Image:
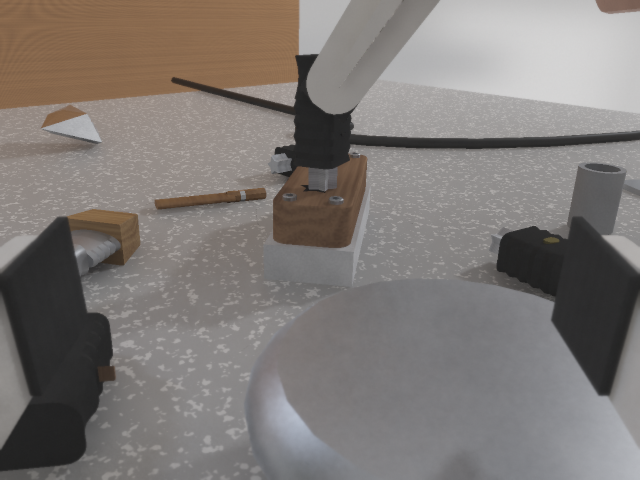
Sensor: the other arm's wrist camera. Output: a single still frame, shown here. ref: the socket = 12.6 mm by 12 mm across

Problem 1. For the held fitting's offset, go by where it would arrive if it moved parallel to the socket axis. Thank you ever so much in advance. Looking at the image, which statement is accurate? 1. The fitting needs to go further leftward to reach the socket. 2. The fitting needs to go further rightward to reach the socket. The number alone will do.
1
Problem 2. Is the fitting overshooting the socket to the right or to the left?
right
